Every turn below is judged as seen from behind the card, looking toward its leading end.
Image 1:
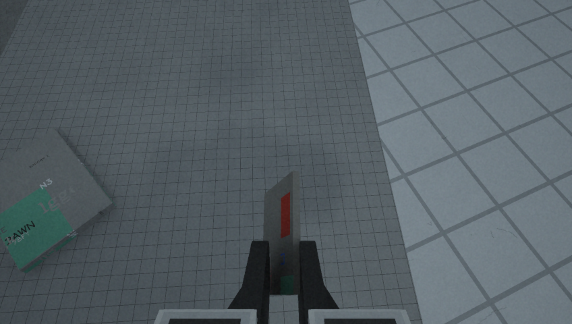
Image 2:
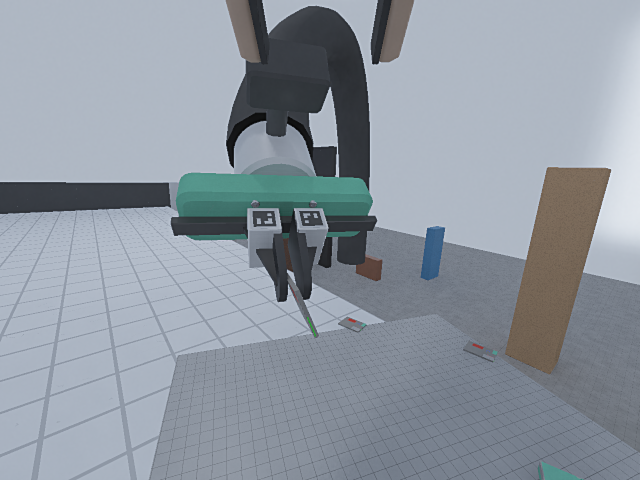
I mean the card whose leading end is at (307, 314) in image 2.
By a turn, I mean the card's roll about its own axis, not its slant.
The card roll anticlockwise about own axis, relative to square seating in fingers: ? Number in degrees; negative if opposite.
-22.4
